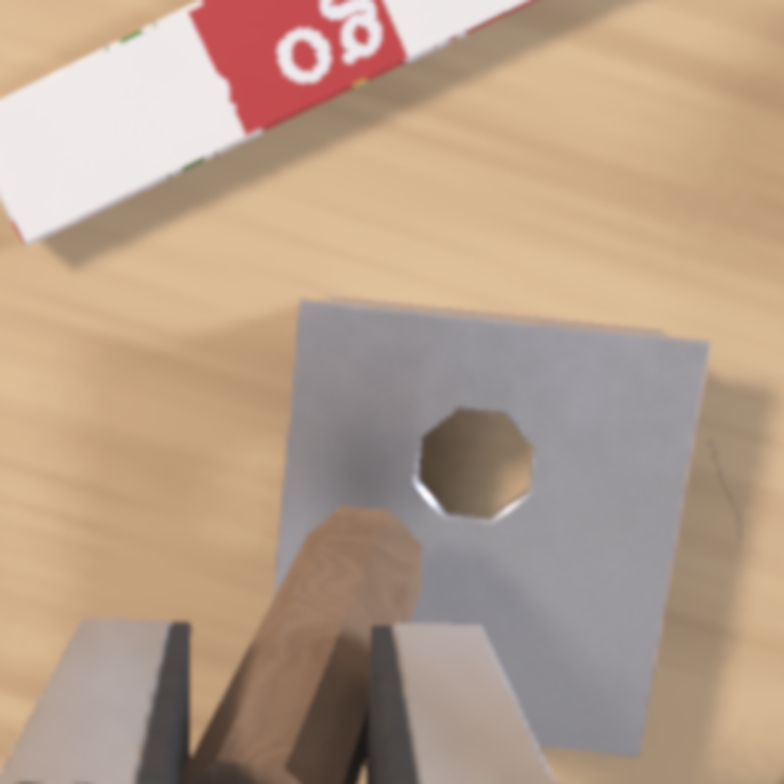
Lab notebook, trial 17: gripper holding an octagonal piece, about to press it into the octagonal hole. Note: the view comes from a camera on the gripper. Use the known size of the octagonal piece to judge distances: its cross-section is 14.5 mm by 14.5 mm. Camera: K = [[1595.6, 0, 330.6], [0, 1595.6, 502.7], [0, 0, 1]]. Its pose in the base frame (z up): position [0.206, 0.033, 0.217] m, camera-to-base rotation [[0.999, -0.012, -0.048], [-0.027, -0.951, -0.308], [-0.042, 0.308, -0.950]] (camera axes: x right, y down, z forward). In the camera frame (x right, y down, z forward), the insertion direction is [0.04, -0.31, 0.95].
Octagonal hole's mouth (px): (475, 465)
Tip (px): (363, 562)
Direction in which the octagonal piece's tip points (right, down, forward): [0.18, -0.35, 0.92]
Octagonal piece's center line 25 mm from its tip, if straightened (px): (358, 641)
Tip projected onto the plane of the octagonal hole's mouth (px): (366, 523)
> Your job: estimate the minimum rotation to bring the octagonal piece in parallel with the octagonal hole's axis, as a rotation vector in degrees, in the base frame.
[-3, 8, 0]
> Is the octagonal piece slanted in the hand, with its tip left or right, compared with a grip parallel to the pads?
Right
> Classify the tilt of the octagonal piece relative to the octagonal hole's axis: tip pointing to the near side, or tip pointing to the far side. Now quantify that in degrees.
Near side, 2 deg
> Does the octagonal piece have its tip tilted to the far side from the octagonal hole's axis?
No
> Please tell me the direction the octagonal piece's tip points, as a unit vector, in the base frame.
[0.14, 0.04, -0.99]
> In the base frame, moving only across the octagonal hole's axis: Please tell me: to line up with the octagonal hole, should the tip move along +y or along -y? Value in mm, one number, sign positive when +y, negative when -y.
7.8
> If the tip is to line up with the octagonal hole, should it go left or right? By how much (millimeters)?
Right, 14.7 mm
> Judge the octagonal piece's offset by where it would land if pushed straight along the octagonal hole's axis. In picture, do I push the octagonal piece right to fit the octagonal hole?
Yes
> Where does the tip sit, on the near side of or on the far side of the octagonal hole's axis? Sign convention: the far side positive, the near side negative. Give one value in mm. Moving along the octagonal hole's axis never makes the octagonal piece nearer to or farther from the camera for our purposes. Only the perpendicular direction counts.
7.4
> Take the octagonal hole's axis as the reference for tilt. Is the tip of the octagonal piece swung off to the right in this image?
Yes.
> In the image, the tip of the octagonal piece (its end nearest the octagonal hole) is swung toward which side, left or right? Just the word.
right
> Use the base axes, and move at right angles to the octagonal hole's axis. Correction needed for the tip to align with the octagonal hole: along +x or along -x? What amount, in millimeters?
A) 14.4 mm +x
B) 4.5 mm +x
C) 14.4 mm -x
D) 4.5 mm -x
A
